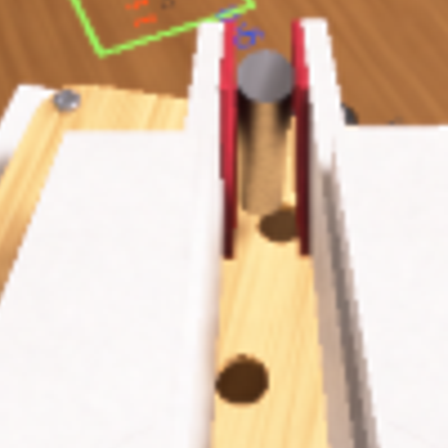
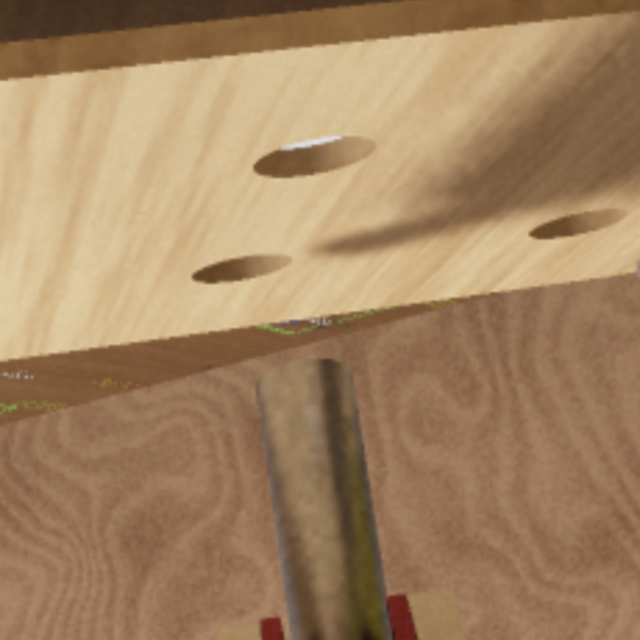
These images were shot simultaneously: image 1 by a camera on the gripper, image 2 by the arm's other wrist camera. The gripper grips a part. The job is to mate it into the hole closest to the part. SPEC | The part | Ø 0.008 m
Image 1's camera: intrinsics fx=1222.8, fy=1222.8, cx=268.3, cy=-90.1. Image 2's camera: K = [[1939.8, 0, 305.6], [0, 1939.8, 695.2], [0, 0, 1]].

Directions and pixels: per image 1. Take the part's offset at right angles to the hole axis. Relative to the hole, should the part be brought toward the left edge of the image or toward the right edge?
It should be brought toward the right edge.
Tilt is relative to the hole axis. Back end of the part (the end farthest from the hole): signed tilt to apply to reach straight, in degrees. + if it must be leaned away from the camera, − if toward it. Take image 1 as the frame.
15.9°
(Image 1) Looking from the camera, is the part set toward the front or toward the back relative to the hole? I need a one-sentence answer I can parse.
It is set toward the front.
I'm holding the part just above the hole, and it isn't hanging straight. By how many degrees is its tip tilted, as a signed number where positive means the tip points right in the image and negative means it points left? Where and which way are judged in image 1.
-1.7°
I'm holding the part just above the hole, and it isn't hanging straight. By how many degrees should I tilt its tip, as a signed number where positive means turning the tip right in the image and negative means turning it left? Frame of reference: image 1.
1.7°
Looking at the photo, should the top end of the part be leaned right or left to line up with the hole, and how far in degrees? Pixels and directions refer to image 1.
Left, 1.7°
